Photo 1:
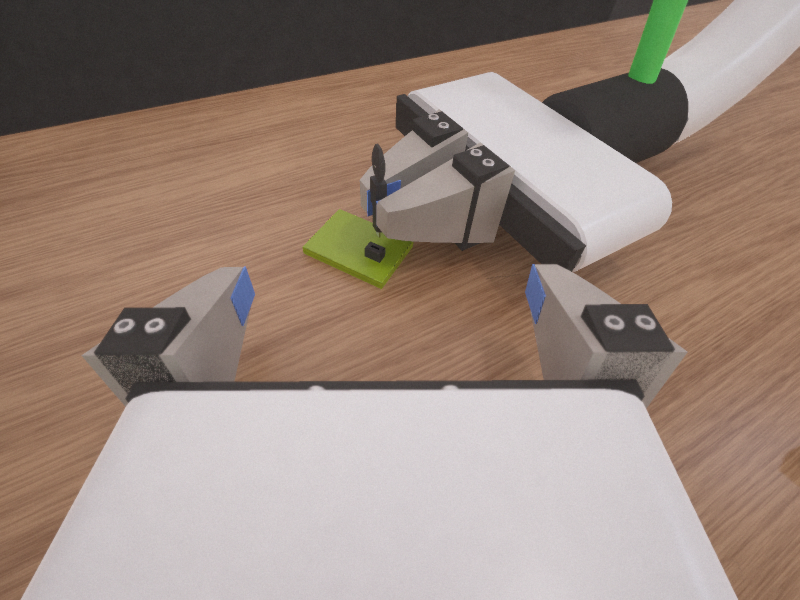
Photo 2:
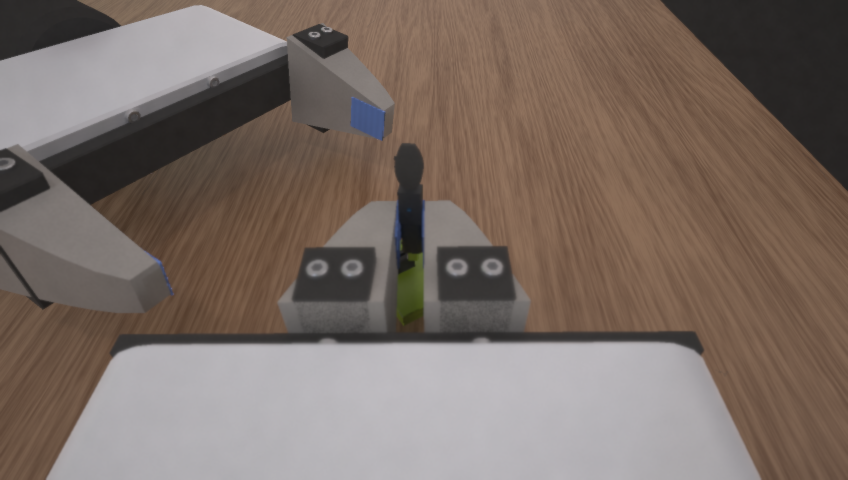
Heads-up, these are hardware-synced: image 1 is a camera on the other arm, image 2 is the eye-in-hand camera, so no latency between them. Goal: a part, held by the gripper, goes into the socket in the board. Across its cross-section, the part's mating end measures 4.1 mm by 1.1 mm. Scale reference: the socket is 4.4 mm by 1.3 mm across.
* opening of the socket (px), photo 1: (375, 247)
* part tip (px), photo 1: (378, 235)
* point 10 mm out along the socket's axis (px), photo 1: (375, 231)
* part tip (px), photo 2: (412, 259)
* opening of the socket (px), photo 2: (400, 255)
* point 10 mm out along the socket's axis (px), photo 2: (398, 234)
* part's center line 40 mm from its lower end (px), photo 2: (408, 162)
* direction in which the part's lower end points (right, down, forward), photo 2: [0.01, 0.72, 0.69]
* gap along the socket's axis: 2.1 mm
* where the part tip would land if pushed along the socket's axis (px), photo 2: (413, 263)
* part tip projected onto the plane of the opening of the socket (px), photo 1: (378, 238)

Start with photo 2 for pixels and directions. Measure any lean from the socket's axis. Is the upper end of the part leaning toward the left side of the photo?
No

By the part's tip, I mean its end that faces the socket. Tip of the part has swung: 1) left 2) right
1

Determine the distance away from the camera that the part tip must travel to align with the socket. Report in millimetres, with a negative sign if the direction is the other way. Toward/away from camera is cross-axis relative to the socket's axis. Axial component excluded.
+4.6

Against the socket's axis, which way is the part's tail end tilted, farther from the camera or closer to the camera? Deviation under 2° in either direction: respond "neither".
neither

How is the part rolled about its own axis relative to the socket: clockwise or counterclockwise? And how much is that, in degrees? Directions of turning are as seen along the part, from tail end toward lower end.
Hard to tell from this view: somewhere between 54° clockwise and 26° clockwise. A closer look or another angle would help.

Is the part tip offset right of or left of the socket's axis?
right

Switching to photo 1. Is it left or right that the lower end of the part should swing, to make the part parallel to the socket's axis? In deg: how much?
left, 1°
